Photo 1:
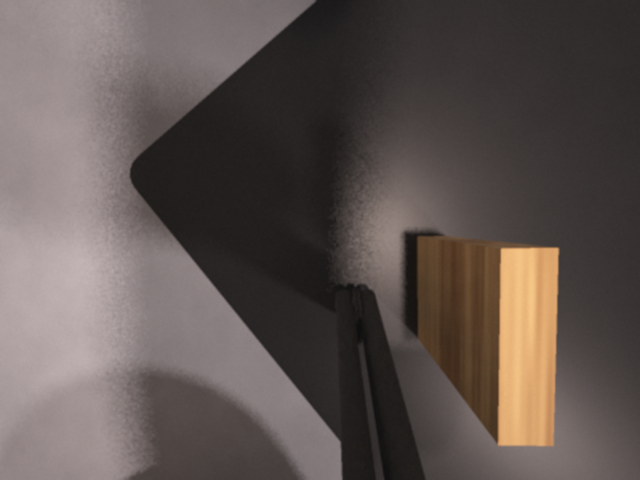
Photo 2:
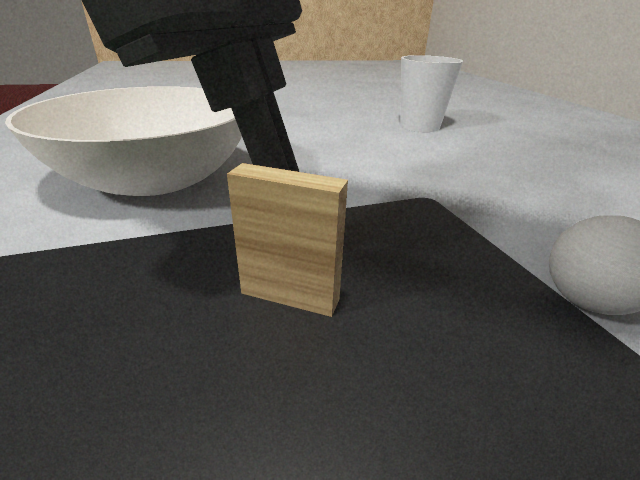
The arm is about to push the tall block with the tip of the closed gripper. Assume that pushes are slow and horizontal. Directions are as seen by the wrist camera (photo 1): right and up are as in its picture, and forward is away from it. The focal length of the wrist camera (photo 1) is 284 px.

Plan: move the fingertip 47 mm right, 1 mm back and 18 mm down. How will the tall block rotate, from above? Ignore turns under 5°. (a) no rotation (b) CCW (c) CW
b

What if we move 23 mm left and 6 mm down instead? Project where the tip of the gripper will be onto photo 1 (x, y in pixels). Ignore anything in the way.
(306, 317)

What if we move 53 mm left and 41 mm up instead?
(244, 219)

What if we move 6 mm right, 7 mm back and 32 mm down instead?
(369, 380)
